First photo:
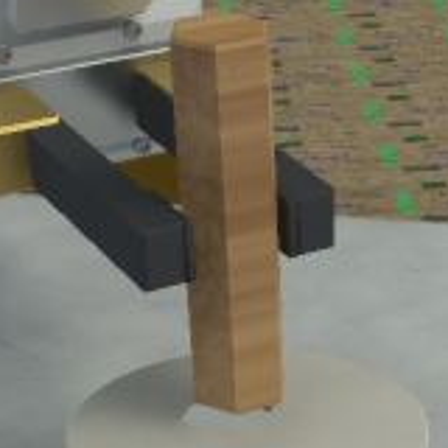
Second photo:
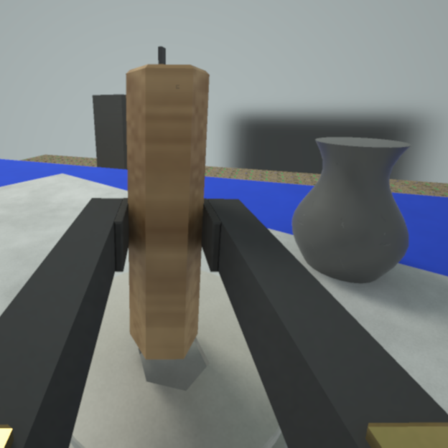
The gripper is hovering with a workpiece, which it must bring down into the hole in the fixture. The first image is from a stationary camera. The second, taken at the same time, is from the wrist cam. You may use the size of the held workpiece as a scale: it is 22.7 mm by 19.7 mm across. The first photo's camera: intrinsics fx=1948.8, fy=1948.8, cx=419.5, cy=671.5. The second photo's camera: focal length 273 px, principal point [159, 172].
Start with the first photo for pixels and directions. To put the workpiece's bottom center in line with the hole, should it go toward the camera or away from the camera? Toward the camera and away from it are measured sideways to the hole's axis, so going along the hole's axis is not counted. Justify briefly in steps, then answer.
The first photo: bottom at [240, 393], hole at [224, 410]
The second photo: bottom at [163, 336], hole at [172, 355]
Let g be the gap along the axis, d the offset away from the first photo's camera, and s the offset to the right in the first photo
s ≈ 3.8 mm
In the first photo it looks 3.7 mm out along the axis: 0.89 g + 0.46 d = 3.7
In the second photo it looks 5.4 mm out along the axis: 0.67 g - 0.69 d + 0.27 s = 5.4
Solving: g = 4.9 mm, d = -1.5 mm
=> Away
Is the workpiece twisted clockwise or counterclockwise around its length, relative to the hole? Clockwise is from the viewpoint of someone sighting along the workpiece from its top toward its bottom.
Counterclockwise
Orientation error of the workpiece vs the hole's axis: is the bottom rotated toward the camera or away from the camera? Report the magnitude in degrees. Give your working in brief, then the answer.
Bottom at [240, 393]
50 mm back along its center line: [228, 187]
If it were straight, that would be at [229, 184]
The difference has a component of 3.3 px toward the camera
At about 1.71 px/mm, that's 3.3 / 1.71 = 1.9 mm
Its top leans asin(1.9 / 50) = 2° that way, so its bottom points away from the camera
=> Away, 2°
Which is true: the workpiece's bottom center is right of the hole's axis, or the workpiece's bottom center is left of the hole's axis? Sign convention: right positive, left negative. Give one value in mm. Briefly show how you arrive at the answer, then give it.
Bottom at [240, 393], hole at [224, 410]
Gap along the axis ≈ 5.0 mm
Pushed straight in, it lands at [241, 412]
Its miss has a component of 16.3 px right
Scale that way ≈ 4.32 px/mm
Offset = 16.3 / 4.32 = 3.8 mm
=> +3.8
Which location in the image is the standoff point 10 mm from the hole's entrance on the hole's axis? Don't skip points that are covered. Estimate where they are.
[222, 371]
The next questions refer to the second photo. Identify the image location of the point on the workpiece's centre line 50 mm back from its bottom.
[165, 192]
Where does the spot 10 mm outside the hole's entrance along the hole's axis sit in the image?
[172, 330]
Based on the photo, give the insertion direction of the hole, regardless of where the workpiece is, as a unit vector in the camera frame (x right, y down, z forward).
[0.01, 0.97, 0.24]
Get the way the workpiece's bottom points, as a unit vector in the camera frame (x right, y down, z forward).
[-0.01, 0.98, 0.21]
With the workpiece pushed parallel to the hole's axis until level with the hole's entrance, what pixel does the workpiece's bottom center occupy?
[163, 348]
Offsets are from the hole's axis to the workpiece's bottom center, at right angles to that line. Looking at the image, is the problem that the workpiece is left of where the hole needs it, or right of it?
It's left of it.
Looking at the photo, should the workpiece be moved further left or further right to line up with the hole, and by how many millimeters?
Further right, 2.9 mm
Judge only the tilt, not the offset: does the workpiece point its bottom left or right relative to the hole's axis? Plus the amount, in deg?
Left, 1°
